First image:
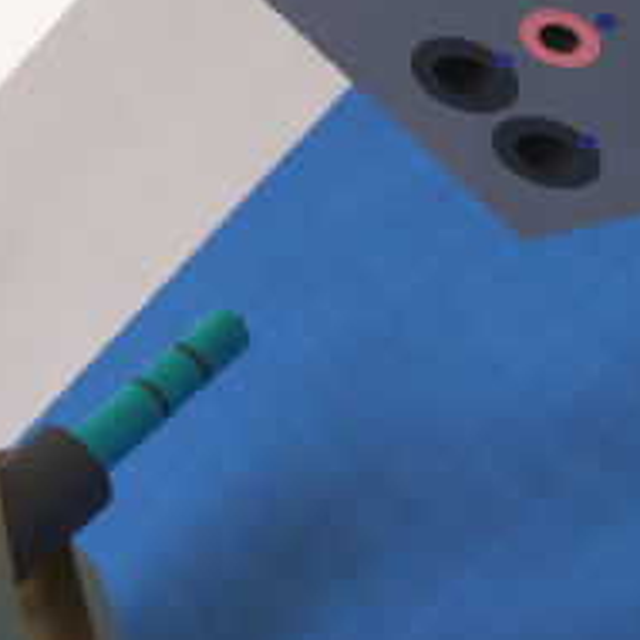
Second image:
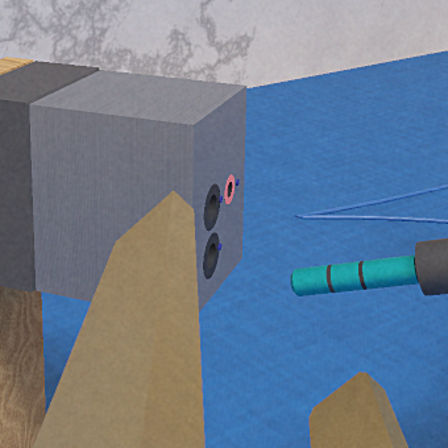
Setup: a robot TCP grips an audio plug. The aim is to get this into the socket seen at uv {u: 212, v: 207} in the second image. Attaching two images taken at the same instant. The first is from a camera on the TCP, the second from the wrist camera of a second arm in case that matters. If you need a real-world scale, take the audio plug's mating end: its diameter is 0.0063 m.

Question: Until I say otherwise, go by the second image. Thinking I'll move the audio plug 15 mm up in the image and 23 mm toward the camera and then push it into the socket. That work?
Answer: No. That move goes the wrong way. Tilt the audio plug's rear end 16 deg down in the image and 7 deg away from the camera, pivoting on its tip. Shift the audio plug 15 mm up in the image and 23 mm away from the camera. Then push it straight in.
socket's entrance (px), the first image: (463, 75)
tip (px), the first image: (235, 324)
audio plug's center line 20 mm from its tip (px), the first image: (131, 416)
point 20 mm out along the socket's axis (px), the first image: (395, 201)
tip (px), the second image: (293, 283)
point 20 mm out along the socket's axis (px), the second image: (283, 218)
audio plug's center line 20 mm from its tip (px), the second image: (377, 273)
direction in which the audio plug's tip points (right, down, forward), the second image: [-0.90, 0.19, 0.40]
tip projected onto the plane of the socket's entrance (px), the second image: (173, 261)
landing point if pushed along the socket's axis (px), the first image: (335, 151)
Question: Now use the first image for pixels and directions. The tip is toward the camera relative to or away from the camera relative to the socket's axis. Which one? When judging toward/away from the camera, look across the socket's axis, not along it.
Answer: away
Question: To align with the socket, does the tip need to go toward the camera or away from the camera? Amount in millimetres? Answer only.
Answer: 26 mm toward
